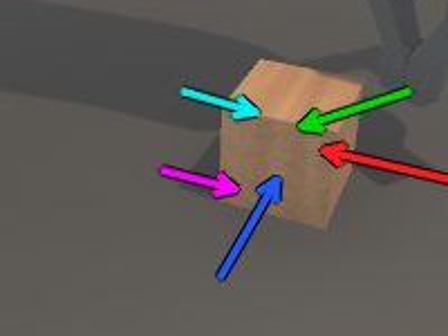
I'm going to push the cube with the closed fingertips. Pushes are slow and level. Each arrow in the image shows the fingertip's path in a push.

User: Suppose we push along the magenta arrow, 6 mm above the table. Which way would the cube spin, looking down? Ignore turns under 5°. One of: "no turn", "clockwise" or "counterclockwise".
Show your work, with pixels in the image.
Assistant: The push goes from [163, 170] to [235, 189].
In the image, it goes mostly right.
The center of mass is at [291, 140]. Projected to the push's height, it's at [288, 169].
The push's line passes below the center of mass.
Pushing right, below the center of mass, turns it counterclockwise.
Answer: counterclockwise
